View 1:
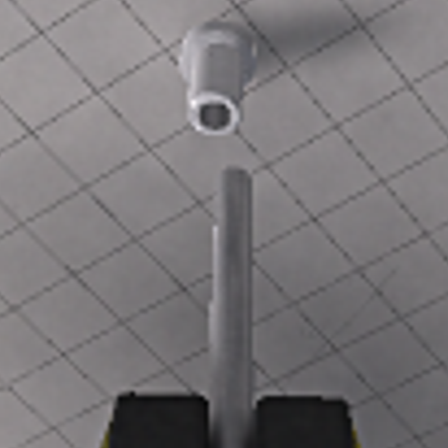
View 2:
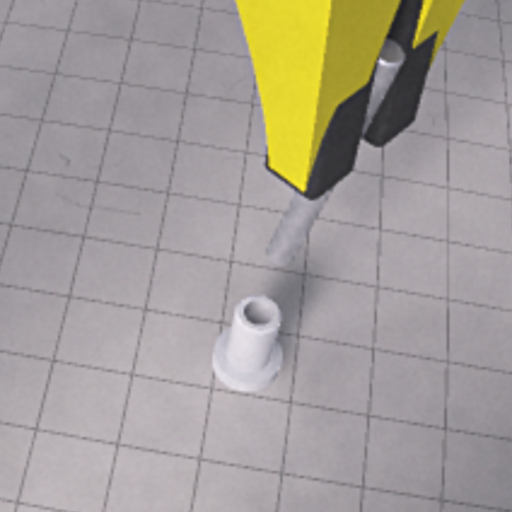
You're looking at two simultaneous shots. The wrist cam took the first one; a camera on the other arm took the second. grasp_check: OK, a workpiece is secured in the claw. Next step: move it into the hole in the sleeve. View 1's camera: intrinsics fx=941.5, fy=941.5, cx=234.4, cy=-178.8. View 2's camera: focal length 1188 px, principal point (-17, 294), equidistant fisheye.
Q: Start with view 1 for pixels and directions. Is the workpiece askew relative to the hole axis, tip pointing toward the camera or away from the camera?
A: Toward
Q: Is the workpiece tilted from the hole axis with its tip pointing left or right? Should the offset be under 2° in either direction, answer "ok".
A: ok
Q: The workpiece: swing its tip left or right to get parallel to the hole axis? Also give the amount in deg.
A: 1° right
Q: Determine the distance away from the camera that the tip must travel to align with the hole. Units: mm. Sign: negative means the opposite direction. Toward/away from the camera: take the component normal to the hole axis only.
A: +0.6
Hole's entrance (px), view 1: (215, 115)
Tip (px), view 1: (233, 177)
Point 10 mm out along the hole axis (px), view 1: (212, 168)
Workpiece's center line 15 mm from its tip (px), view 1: (232, 292)
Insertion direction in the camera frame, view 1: [0.01, -0.36, 0.93]
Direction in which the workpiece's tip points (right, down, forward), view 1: [0.01, -0.51, 0.86]
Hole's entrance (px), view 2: (258, 312)
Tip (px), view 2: (279, 254)
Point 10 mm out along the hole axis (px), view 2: (268, 274)
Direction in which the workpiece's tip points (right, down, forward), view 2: [-0.07, 0.48, 0.88]
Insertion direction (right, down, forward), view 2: [0.05, 0.58, 0.81]
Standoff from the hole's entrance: 12.1 mm
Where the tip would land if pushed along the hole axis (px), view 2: (267, 301)
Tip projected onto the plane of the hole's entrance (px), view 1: (234, 113)
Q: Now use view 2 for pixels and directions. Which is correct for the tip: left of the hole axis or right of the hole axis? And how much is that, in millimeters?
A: 0.9 mm right
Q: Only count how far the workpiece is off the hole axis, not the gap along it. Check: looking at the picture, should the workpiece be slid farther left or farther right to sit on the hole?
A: Farther left
